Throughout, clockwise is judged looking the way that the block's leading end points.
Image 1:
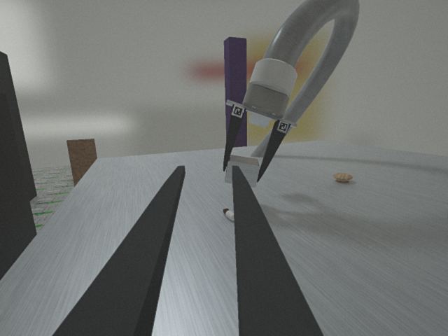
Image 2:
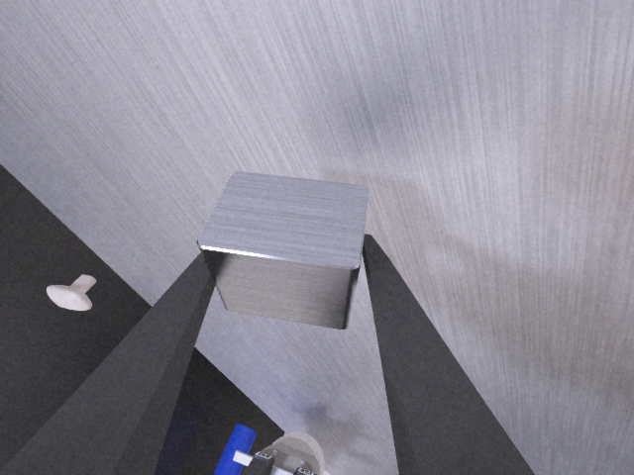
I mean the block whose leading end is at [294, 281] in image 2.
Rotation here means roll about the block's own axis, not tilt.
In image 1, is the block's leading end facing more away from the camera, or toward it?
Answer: Toward

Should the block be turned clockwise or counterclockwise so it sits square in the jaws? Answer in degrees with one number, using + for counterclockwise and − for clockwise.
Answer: +9.9

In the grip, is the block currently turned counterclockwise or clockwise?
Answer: Clockwise
